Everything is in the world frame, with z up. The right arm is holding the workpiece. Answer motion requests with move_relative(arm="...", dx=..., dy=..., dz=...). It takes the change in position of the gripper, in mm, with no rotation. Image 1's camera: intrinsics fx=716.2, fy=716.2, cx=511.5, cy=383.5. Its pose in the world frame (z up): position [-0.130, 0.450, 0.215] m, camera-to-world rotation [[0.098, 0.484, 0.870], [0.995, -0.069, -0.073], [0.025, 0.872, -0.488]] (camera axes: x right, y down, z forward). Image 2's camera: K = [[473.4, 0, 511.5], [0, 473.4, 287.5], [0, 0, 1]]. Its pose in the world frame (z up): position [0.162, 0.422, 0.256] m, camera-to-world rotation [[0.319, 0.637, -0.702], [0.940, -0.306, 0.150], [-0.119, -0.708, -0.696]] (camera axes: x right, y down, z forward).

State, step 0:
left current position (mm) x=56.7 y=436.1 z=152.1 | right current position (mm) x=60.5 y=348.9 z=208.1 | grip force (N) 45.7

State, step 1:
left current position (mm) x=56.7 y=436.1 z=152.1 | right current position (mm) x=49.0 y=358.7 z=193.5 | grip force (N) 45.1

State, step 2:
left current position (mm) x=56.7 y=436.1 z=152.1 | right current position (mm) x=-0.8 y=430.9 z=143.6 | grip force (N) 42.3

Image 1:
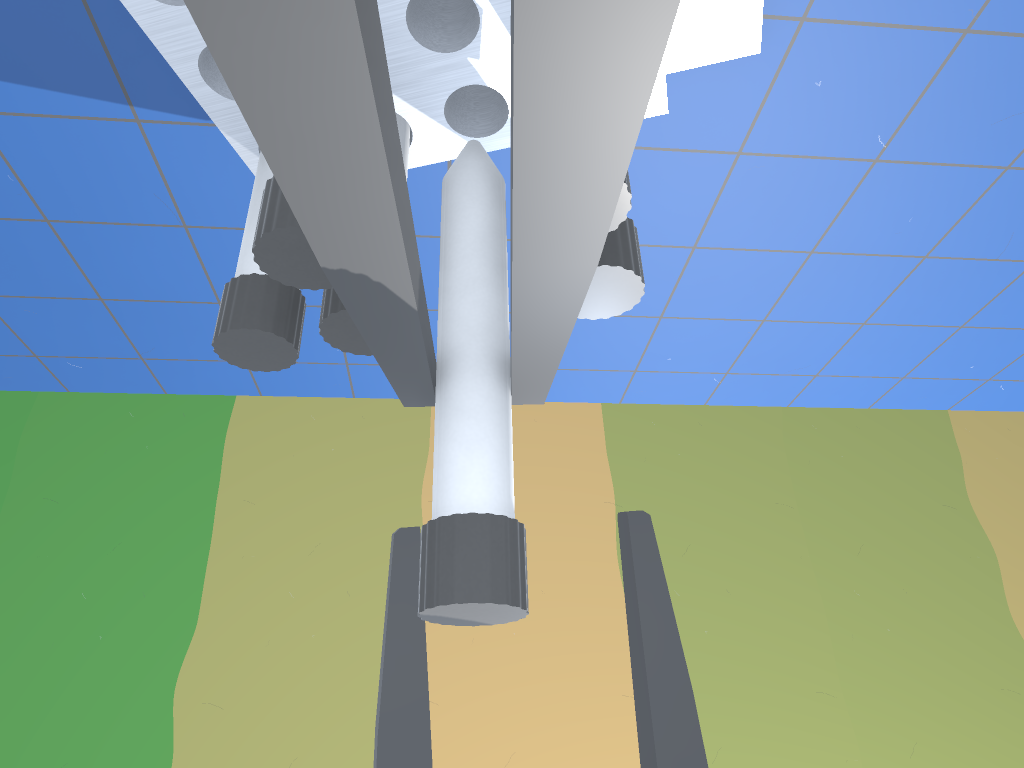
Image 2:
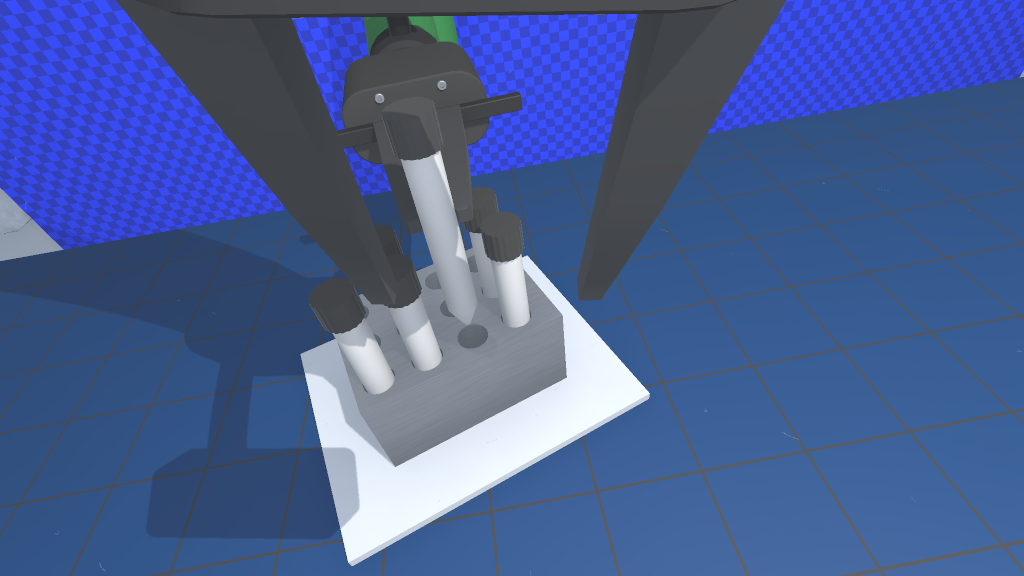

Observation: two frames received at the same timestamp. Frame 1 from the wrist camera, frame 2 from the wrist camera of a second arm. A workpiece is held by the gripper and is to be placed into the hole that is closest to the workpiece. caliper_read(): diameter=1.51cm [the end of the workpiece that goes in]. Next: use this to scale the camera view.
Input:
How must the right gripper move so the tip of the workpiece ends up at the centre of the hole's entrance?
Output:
move_relative(arm="right", dx=-0.1, dy=0.7, dz=-11.9)
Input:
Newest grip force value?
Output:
42.3 N
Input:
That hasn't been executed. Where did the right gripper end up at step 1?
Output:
x=49.0 y=358.7 z=193.5
